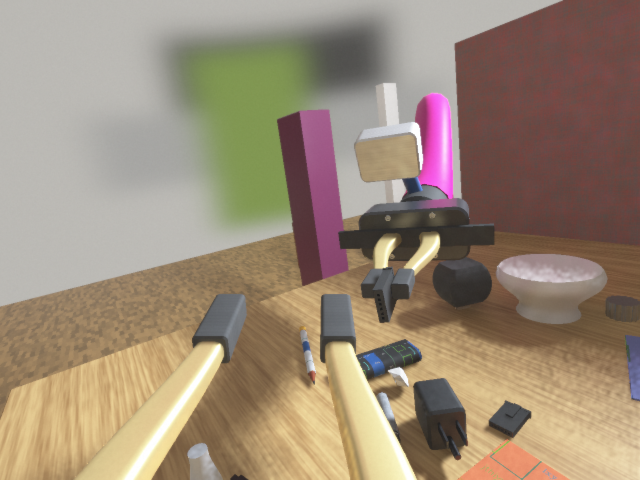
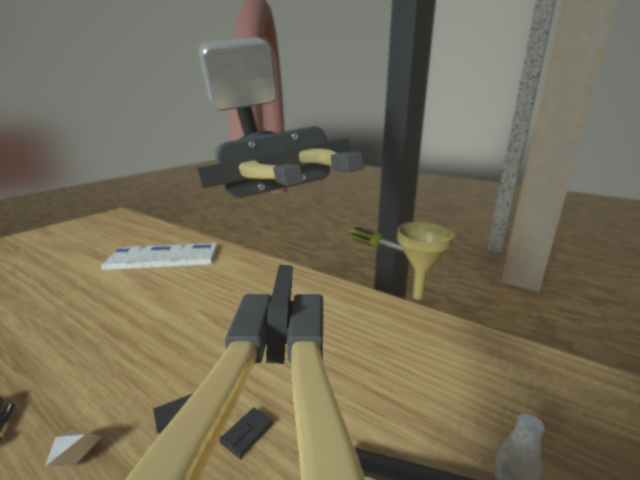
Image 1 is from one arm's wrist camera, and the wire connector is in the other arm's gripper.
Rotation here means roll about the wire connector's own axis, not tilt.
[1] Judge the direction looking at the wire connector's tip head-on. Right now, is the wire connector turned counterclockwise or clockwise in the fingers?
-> counterclockwise

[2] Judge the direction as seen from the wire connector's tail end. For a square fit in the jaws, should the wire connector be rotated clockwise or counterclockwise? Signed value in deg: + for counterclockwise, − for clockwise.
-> 5

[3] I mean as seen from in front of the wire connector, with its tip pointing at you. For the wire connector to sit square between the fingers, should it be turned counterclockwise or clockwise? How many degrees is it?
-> clockwise, 5°
